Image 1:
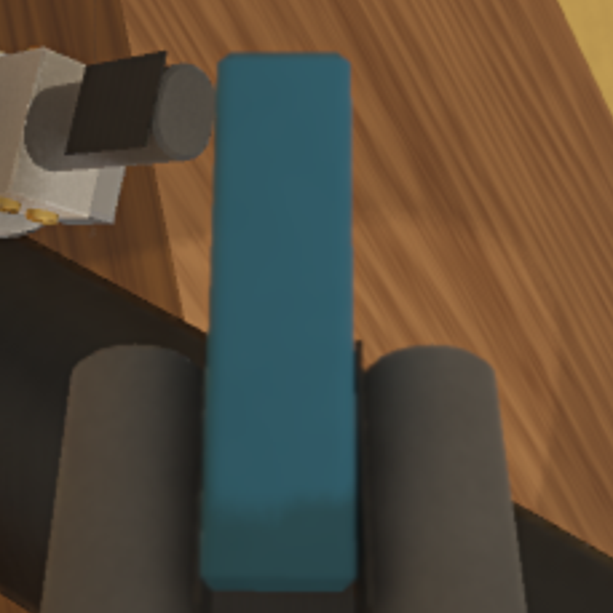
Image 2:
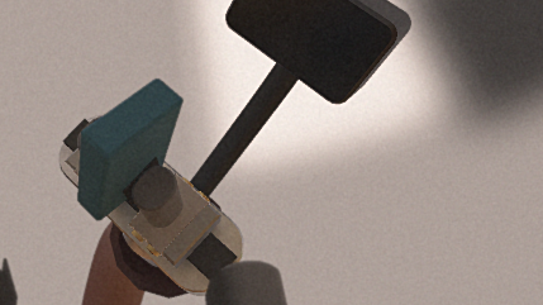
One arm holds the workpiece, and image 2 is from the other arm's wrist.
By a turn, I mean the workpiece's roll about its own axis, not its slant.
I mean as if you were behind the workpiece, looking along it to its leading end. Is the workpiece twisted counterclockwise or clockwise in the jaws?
counterclockwise

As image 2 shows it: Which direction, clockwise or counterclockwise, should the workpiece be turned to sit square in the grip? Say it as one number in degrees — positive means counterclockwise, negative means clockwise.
2
